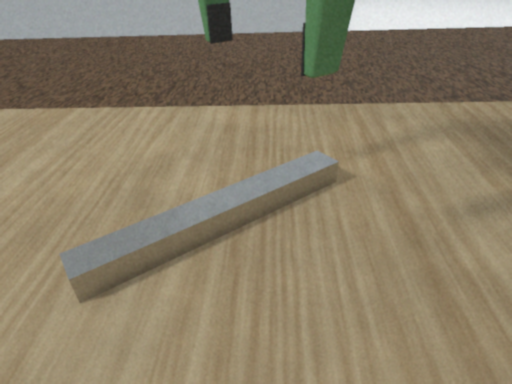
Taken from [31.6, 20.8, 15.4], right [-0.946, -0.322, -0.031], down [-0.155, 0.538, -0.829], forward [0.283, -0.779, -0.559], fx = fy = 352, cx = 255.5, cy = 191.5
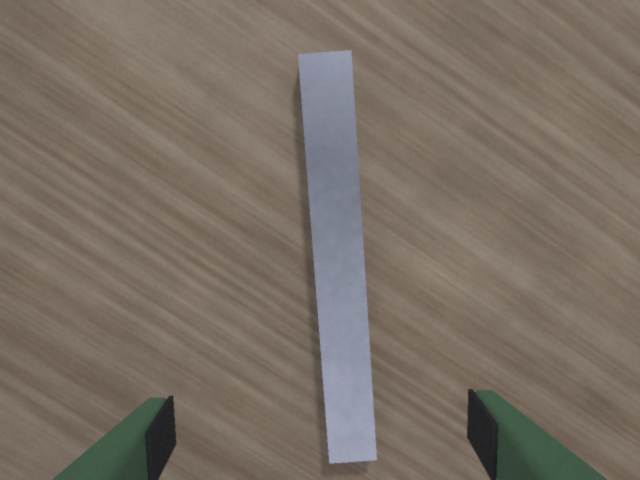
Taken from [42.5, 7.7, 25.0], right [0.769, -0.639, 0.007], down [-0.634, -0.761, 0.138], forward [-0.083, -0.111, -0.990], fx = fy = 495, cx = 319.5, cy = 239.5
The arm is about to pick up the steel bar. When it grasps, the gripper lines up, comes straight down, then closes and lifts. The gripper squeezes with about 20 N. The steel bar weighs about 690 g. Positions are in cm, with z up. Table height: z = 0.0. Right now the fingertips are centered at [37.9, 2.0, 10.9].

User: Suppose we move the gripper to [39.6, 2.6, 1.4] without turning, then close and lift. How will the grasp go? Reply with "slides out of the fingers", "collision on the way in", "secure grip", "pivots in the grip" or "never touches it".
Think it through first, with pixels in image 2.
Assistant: Open fingertips: [247, 293] and [428, 289]
Their height above the table: 1.4 cm
Way in: clear.
The fingers overlap it by 0.4 cm from their tips.
Width at the pads: 2.4 cm
Once gripped, the pads press on it head-on.
Weight: about 690 g
Center of mass: [338, 265], 1.2 cm horizontally from the middle of where it's gripped
The pads can hold that.
Answer: secure grip

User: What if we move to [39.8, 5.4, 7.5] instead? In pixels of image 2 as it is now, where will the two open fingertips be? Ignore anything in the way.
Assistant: [176, 272] and [421, 267]
